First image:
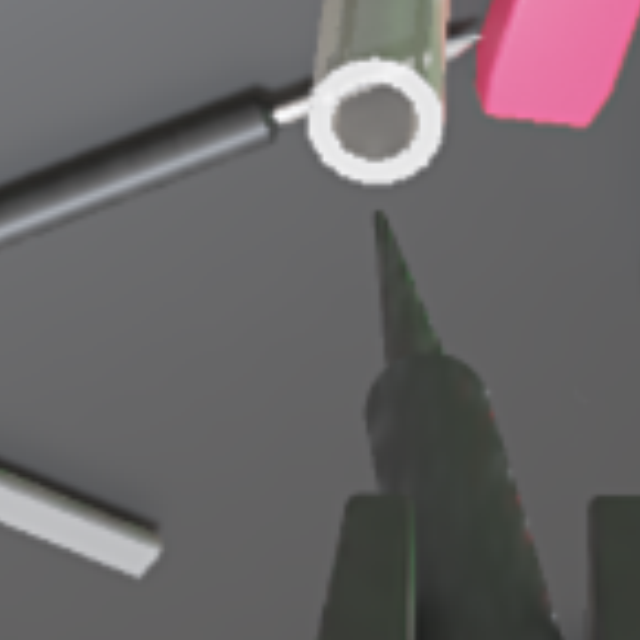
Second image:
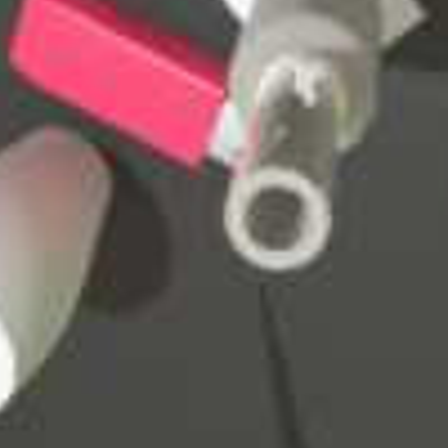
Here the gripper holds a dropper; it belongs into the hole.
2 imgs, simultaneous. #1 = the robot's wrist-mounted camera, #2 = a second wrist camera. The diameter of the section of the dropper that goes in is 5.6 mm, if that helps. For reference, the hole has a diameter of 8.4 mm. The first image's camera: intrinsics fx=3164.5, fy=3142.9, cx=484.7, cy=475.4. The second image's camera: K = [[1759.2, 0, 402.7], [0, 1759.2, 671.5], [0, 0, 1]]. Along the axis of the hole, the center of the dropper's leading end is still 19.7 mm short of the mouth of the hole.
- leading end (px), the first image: [379, 216]
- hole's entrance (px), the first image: [375, 121]
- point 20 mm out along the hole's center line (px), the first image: [367, 213]
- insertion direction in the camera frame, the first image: [0.01, -0.51, 0.86]
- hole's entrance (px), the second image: [277, 219]
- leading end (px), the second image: [260, 287]
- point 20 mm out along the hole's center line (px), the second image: [264, 279]
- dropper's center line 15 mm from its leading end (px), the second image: [271, 355]
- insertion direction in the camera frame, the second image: [0.01, -0.56, 0.83]
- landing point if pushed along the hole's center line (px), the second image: [272, 226]
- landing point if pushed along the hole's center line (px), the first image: [386, 126]

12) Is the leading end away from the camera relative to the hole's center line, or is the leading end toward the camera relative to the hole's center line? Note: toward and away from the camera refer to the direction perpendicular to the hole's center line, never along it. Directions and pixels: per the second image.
away

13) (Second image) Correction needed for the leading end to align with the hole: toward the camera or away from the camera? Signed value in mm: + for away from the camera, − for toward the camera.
-1.1

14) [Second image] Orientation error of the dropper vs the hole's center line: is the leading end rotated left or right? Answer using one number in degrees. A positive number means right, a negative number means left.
-10

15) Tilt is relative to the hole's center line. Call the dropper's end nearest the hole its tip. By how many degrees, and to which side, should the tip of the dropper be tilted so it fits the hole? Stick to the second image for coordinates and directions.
10° to the right

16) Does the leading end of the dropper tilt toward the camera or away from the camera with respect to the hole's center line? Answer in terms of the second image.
toward

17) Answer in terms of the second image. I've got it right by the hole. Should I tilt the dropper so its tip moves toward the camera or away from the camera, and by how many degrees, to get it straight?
Tip away from the camera, 5°

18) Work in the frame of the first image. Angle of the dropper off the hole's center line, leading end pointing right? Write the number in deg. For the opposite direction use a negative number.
-5

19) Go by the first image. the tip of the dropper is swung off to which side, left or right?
left

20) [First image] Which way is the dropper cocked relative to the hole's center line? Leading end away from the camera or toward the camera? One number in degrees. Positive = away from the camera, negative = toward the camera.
+10

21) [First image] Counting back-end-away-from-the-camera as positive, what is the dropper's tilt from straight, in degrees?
-10 degrees
